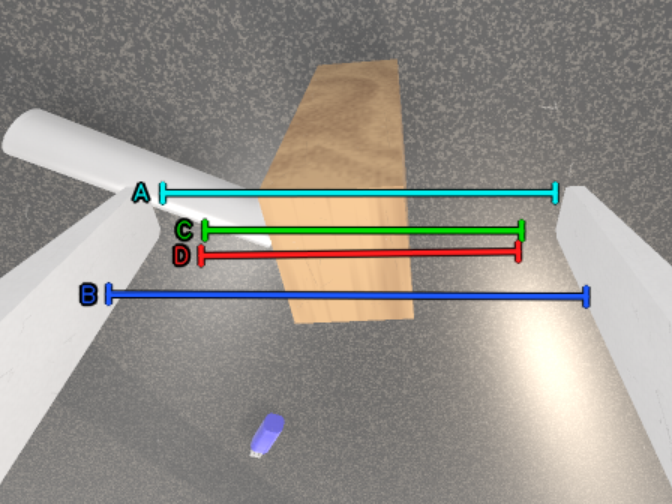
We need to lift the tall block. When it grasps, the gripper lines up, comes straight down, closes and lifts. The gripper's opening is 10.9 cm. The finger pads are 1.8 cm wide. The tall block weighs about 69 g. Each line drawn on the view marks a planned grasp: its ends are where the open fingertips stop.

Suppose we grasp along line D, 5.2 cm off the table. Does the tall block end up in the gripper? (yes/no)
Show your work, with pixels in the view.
Open fingertips: (201, 255) and (518, 251)
Way in: clear.
The fingers overlap it by 2.9 cm from their tips.
Width at the pads: 3.1 cm
Once gripped, the pads press on it head-on.
Weight: about 69 g
Center of mass: (356, 165), 2.2 cm horizontally from the middle of where it's gripped
The pads can hold that.
Answer: yes
